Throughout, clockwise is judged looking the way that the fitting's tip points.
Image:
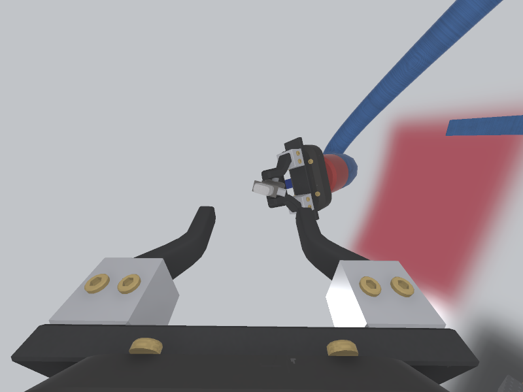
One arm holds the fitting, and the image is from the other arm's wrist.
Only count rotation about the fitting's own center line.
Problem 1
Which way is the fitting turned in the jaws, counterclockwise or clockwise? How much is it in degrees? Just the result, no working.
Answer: counterclockwise, 27 deg

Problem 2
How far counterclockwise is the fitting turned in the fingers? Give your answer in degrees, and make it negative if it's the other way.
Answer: 27
